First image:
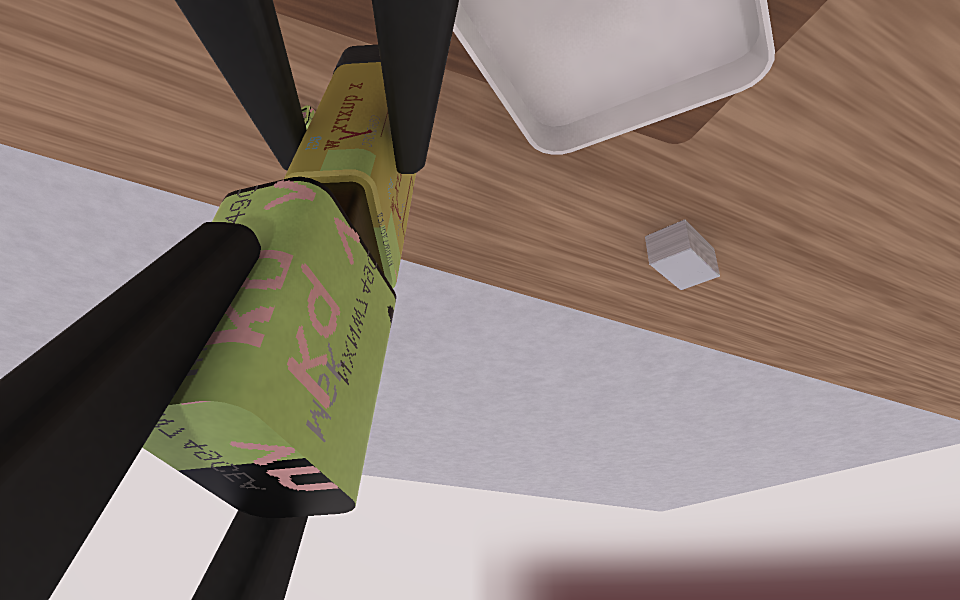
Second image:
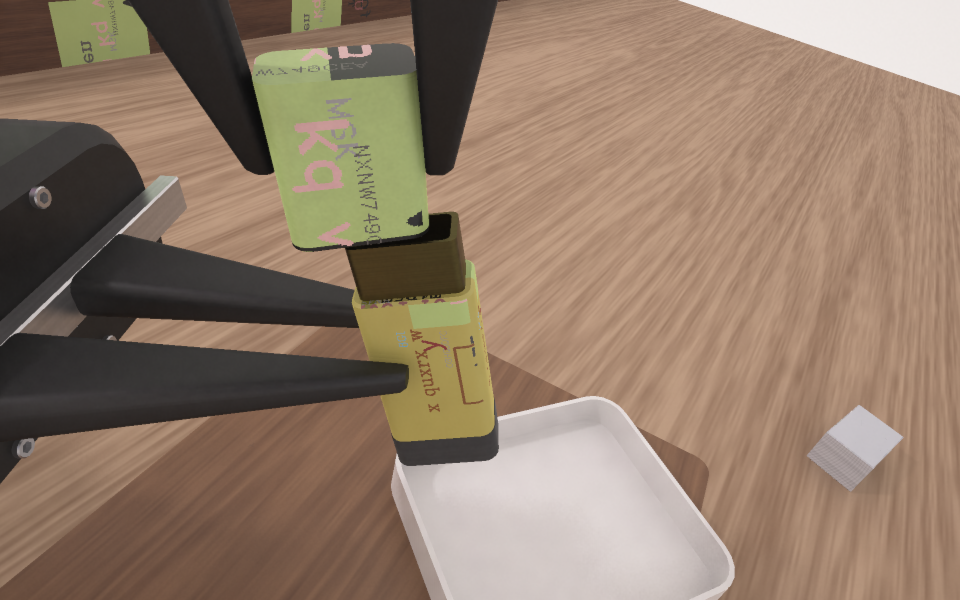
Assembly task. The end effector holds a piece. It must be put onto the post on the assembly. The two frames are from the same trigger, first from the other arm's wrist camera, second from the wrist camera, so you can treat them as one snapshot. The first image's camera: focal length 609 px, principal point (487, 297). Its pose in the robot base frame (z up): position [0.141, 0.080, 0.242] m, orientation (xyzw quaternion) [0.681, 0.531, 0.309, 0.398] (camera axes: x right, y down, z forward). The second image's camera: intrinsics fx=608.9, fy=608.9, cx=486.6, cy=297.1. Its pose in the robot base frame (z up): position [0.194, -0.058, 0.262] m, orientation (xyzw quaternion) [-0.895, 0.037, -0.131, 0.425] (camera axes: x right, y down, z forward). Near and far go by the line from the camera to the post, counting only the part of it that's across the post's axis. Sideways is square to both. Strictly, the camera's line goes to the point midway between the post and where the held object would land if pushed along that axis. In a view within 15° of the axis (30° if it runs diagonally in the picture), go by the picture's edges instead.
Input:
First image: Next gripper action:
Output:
Swing the piece's back end 7° closer to the camera, pivoting on its leading end. Roll it 13° clockwise, as seen from its back end. Move the piece 3 mm right and 7 mm farther from the camera. Then guide it straight on.

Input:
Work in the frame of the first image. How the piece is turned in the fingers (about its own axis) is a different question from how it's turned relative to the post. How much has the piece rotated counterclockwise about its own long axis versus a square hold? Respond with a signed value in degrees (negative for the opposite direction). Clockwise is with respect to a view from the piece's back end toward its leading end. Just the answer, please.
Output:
+13

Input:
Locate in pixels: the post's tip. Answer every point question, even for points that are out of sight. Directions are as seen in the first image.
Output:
(326, 290)

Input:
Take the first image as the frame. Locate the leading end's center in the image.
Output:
(316, 254)

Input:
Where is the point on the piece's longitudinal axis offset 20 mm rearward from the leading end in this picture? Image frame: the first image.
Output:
(273, 383)

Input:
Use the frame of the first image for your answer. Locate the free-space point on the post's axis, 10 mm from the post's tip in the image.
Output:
(311, 341)

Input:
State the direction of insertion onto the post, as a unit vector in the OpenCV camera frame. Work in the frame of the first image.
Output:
[0.01, -0.68, 0.74]

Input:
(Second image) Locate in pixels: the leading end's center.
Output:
(360, 223)

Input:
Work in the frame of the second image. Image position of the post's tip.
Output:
(402, 230)

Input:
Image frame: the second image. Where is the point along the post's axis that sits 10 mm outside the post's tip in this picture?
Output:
(391, 182)

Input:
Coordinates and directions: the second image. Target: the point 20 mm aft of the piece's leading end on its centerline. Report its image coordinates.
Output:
(345, 123)

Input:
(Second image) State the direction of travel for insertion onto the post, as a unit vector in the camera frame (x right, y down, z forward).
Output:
[0.11, 0.79, 0.60]

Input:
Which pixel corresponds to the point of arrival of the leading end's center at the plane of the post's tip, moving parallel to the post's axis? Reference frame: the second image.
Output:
(362, 231)

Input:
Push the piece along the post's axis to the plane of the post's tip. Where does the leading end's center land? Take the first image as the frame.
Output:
(319, 246)
